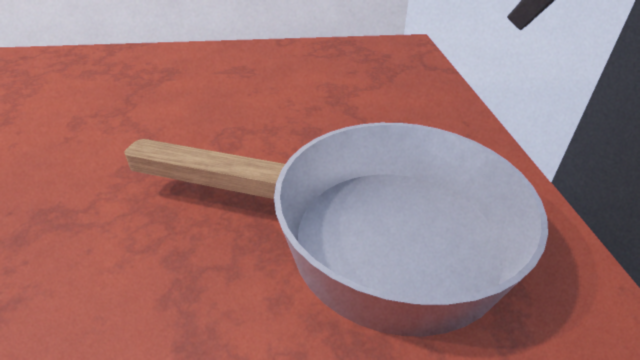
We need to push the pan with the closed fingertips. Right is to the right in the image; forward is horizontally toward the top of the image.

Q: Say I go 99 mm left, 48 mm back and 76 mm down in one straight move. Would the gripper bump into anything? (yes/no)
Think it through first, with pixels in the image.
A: Path of the gripper's tip: (516, 22) to (355, 164)
Height above the table: 129 mm to 53 mm
Nothing is in the way.
Answer: no
